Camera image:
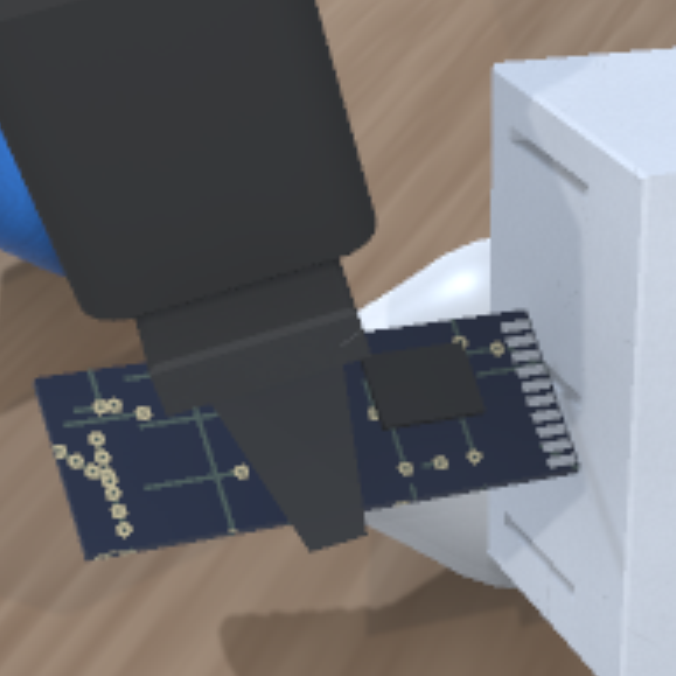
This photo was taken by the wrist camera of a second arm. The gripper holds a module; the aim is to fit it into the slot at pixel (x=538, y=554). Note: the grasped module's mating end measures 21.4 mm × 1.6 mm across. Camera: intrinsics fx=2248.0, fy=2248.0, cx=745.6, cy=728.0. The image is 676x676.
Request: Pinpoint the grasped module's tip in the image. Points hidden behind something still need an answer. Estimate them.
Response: [552, 390]
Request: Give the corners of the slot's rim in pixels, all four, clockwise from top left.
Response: [504, 511], [574, 586], [573, 600], [504, 524]
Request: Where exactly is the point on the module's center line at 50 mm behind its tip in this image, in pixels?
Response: [146, 455]
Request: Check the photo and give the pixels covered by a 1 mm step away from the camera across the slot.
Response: 2.9
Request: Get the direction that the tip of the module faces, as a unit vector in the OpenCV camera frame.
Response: [0.86, -0.21, 0.46]
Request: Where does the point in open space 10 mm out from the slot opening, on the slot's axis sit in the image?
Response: [466, 568]
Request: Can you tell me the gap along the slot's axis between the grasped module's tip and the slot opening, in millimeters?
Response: 1.1 mm
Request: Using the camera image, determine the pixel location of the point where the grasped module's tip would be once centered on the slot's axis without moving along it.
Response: [530, 556]
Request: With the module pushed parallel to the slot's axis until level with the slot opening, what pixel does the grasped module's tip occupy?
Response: [560, 389]
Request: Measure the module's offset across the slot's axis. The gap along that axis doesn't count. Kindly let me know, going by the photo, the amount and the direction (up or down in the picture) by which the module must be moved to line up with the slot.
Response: Down, 19.7 mm
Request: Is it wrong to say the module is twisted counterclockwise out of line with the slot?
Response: Yes
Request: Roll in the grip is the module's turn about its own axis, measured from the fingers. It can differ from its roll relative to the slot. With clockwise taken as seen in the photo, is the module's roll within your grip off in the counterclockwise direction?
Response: No
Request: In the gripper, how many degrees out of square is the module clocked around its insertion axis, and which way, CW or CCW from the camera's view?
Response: 21° CW
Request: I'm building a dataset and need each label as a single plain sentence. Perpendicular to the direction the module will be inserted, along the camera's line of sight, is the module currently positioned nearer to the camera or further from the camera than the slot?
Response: It is positioned nearer to the camera.
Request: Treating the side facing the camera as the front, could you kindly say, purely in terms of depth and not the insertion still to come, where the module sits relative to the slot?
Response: In front of it
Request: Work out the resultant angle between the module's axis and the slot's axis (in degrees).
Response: 2°
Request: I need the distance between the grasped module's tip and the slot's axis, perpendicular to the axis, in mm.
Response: 25.8 mm
